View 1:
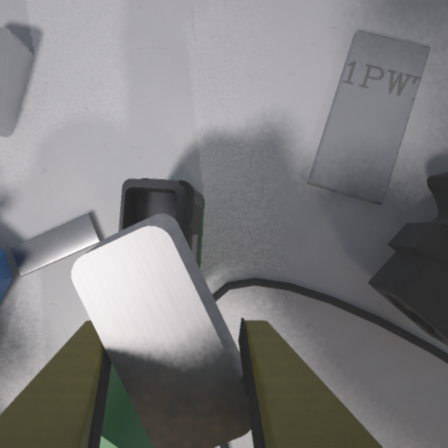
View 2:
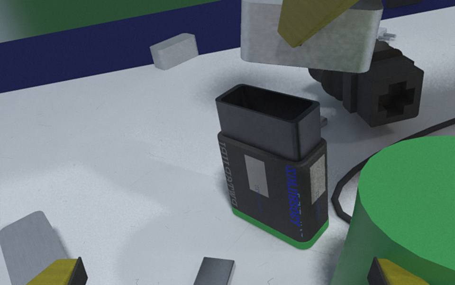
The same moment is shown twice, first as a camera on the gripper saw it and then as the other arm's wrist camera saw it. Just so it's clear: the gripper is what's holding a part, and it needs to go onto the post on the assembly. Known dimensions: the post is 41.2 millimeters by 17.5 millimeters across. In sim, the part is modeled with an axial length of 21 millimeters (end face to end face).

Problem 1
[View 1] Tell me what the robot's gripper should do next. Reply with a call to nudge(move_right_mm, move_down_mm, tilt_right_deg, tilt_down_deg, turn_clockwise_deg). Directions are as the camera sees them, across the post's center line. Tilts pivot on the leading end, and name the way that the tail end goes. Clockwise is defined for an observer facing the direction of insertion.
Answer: nudge(-9.7, -13.0, -4, -8, 29)
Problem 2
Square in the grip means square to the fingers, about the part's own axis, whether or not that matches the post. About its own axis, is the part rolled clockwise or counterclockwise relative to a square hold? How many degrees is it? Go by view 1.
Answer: counterclockwise, 25°
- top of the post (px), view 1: (146, 250)
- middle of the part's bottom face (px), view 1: (171, 308)
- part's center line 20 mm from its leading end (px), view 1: (163, 344)
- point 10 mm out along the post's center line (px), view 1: (138, 252)
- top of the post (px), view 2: (264, 101)
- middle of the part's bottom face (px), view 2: (304, 55)
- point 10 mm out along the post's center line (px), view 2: (261, 77)
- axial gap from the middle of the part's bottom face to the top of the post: 16.3 mm
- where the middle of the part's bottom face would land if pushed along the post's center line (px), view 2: (306, 95)
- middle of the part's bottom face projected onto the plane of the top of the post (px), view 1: (180, 297)
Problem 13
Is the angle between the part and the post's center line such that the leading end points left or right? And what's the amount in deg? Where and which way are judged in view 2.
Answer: left, 9°
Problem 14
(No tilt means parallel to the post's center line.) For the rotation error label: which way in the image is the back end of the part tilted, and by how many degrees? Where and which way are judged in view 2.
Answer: Right, 9°
